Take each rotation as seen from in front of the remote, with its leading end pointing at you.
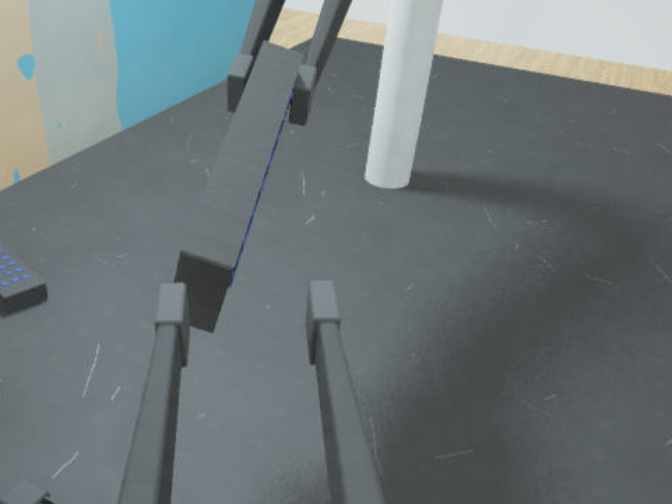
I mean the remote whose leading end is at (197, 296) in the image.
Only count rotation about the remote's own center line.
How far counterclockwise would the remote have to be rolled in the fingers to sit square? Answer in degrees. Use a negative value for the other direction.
10
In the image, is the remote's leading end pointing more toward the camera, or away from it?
Toward
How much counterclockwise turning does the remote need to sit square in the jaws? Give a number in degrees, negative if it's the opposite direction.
10
